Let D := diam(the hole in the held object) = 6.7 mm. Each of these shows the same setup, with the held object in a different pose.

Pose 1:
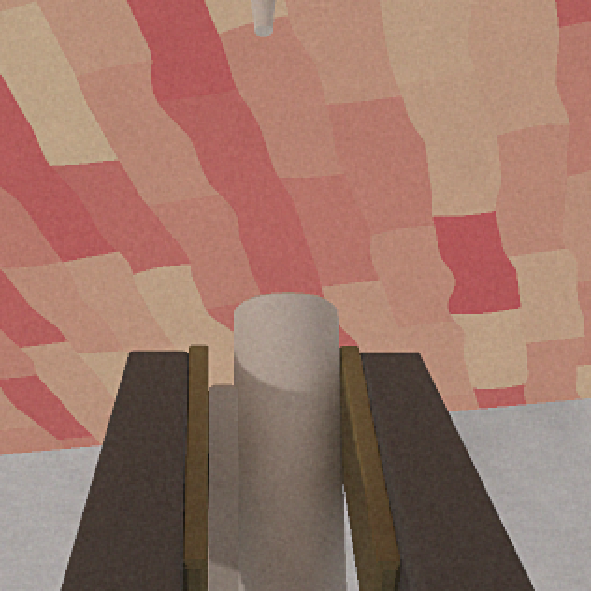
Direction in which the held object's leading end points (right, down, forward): [0.01, -0.94, 0.34]

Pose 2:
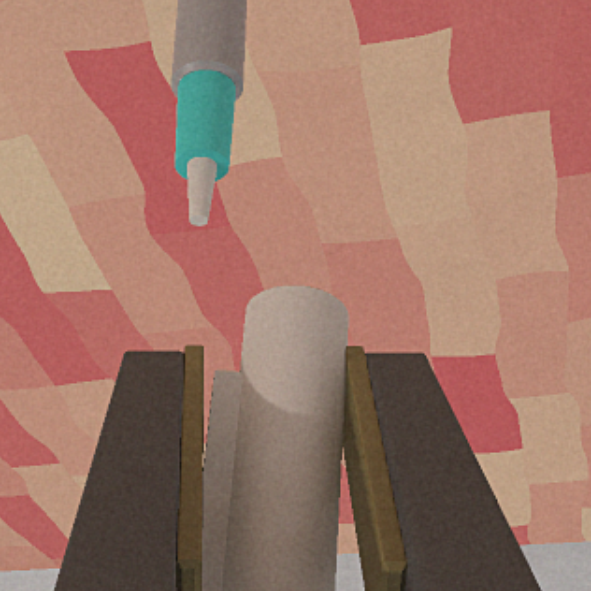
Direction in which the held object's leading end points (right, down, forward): [0.11, -0.85, 0.52]

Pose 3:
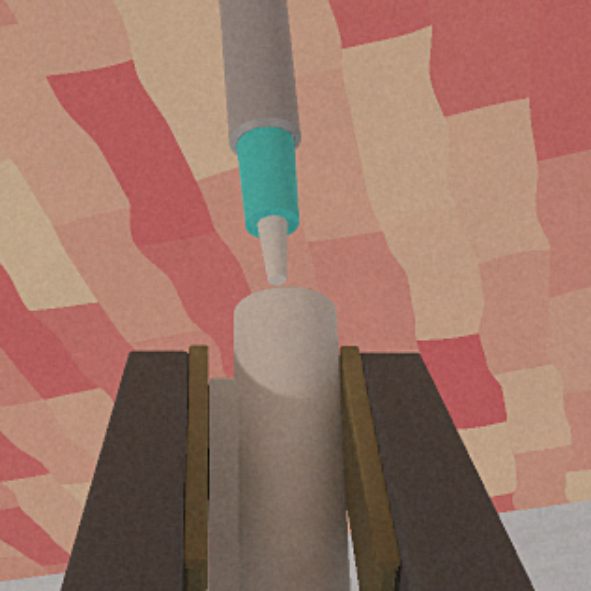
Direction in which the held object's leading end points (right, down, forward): [0.01, -0.87, 0.49]

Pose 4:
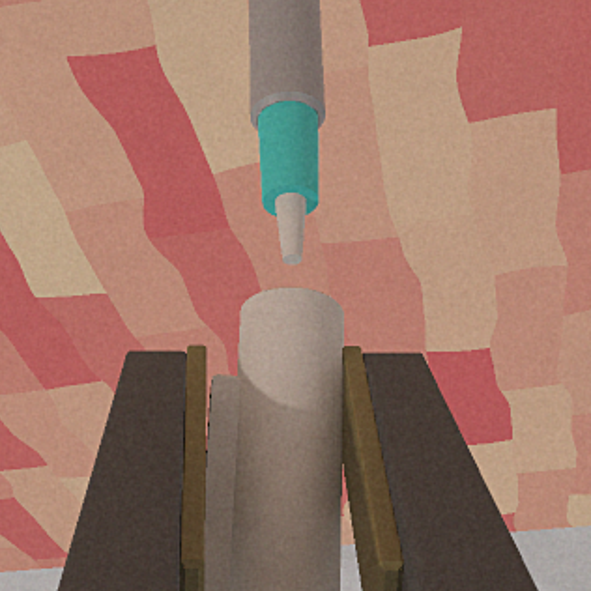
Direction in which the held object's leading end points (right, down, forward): [0.07, -0.88, 0.47]

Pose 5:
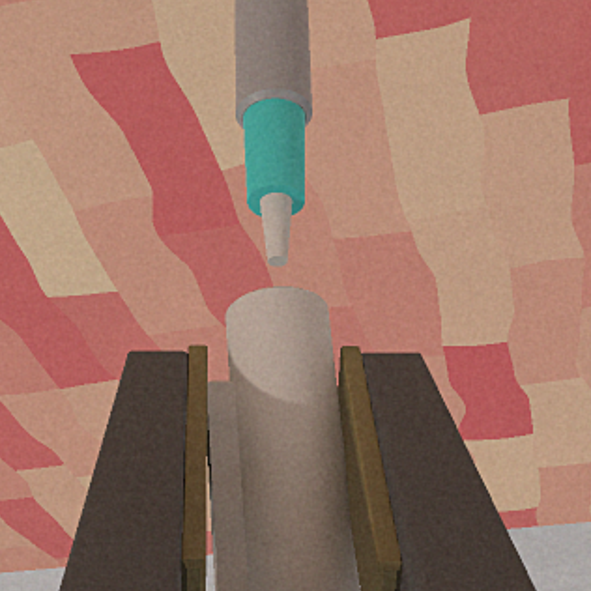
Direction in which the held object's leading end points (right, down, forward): [-0.04, -0.87, 0.49]

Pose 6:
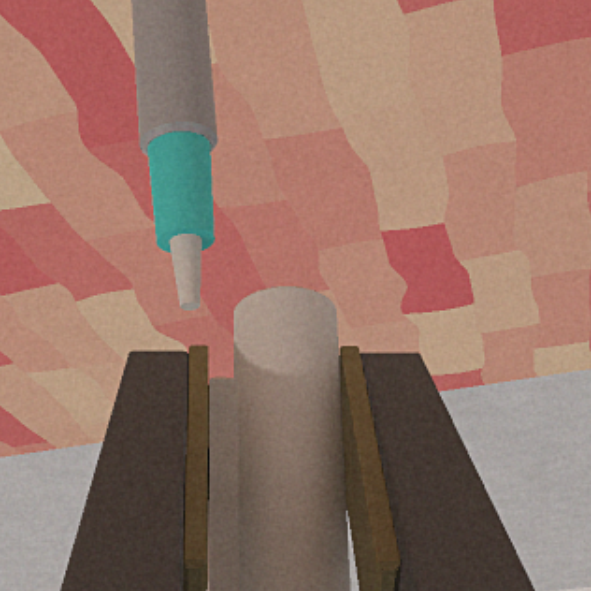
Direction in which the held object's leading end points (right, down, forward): [0.01, -0.87, 0.49]

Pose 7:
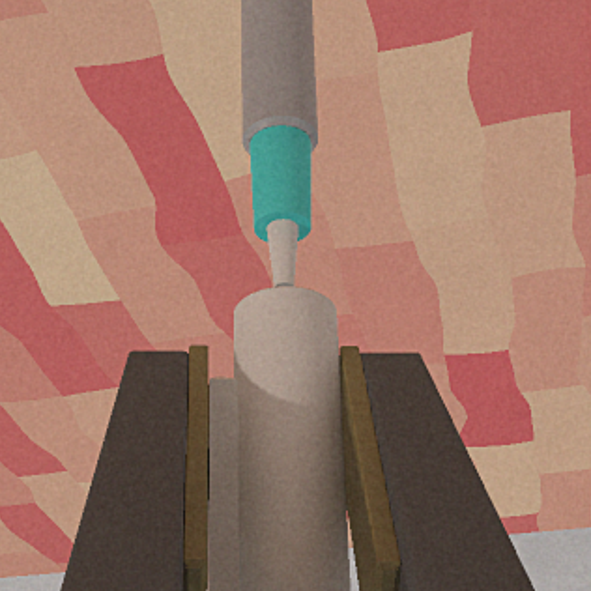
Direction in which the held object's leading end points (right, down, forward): [0.01, -0.87, 0.49]

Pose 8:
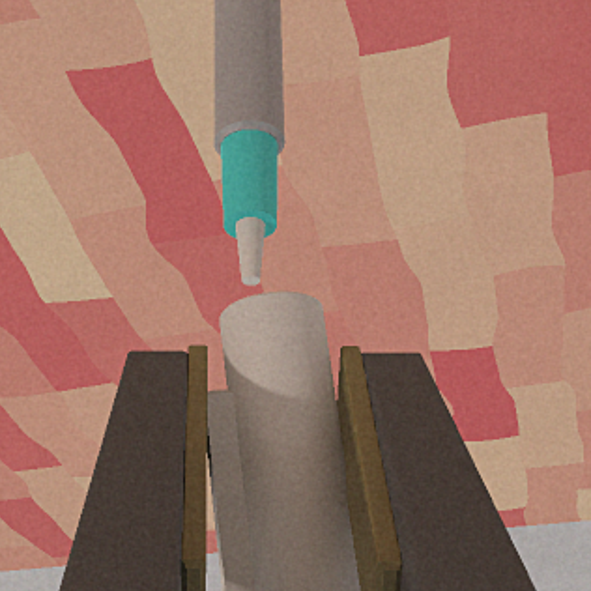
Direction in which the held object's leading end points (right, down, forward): [-0.09, -0.93, 0.36]
